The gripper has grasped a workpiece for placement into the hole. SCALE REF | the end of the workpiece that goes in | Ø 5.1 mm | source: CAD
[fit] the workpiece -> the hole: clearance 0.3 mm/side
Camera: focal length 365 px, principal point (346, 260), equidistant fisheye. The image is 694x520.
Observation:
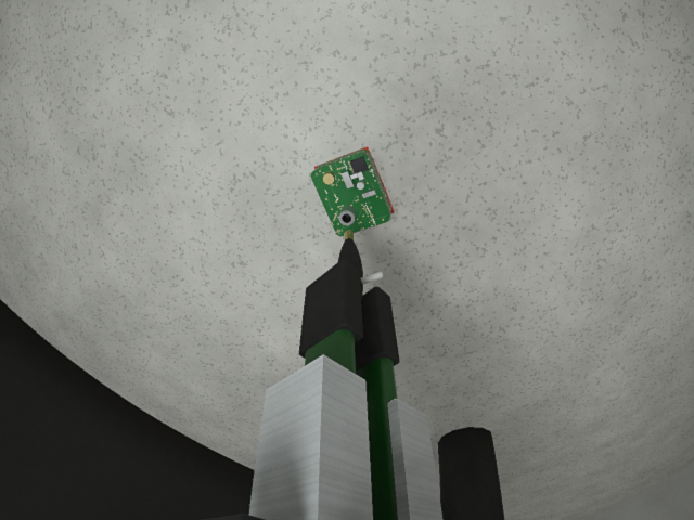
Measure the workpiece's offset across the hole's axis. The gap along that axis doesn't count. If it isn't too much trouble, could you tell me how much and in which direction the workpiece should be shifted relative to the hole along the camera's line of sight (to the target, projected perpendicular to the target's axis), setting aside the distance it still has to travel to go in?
4.9 mm toward the camera
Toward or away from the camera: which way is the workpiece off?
Away from the camera
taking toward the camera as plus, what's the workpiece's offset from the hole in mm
-4.9 mm
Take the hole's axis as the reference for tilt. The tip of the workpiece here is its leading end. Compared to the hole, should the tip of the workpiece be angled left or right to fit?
Right.
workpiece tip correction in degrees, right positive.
11
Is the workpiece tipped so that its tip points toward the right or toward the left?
Its tip points toward the left.
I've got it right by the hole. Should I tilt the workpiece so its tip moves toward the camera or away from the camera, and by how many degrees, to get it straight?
Tip away from the camera, 5°
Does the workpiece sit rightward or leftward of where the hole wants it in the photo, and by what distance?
Rightward, 4.2 mm
